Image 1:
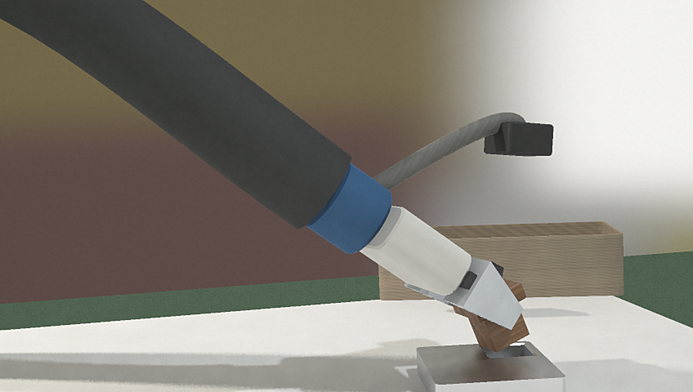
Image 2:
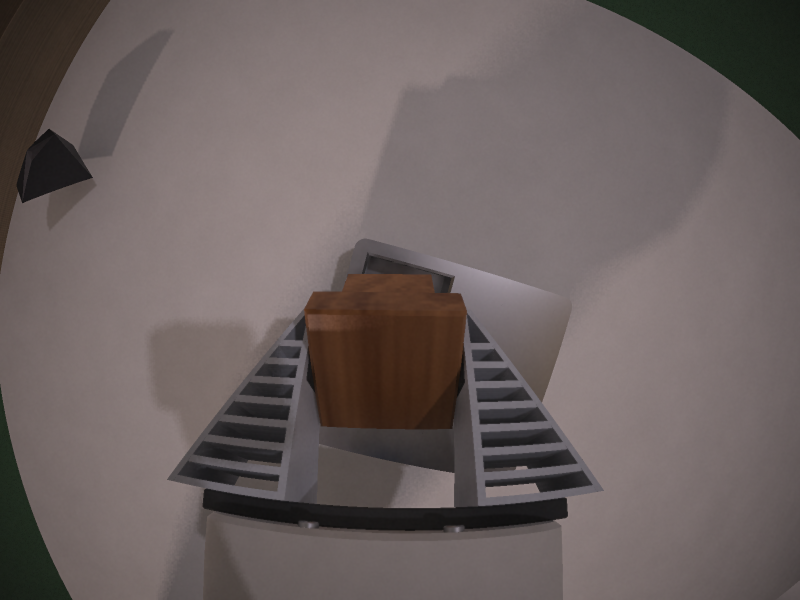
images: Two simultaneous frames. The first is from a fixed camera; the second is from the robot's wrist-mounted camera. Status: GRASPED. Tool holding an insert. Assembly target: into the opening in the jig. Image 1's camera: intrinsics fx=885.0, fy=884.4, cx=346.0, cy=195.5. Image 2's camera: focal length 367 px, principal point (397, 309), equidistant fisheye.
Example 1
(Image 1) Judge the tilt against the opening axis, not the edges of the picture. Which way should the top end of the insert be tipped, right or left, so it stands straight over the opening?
It should be tipped right.
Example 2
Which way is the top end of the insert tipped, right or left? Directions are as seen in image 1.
It's tipped left.
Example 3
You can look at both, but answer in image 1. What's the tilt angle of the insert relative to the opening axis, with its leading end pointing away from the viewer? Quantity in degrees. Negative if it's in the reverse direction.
7.6
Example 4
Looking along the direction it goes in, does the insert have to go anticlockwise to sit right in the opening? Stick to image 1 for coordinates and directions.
No
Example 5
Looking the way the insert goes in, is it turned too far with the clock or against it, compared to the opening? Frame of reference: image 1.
Against it
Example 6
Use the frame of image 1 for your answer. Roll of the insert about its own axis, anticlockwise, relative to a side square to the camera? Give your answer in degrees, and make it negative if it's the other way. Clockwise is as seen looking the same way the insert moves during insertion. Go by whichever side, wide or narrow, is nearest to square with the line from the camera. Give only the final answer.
21.8
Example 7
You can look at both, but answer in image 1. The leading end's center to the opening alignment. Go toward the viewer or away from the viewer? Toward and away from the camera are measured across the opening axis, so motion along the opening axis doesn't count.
Toward
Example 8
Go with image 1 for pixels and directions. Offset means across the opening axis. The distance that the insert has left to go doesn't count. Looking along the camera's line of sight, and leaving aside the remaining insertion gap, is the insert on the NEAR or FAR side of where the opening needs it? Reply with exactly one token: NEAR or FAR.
FAR
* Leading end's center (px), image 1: (503, 339)
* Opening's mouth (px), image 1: (507, 350)
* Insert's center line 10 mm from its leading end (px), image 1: (499, 327)
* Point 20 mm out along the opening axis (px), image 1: (506, 324)
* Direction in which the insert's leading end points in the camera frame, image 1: [0.38, 0.91, 0.16]
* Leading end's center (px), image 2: (389, 311)
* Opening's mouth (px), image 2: (399, 307)
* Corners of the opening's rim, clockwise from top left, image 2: (369, 255), (452, 277), (429, 358), (347, 337)
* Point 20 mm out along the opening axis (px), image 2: (402, 314)
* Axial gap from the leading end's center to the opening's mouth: 7.4 mm
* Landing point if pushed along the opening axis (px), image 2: (389, 308)
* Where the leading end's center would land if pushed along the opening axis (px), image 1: (504, 349)
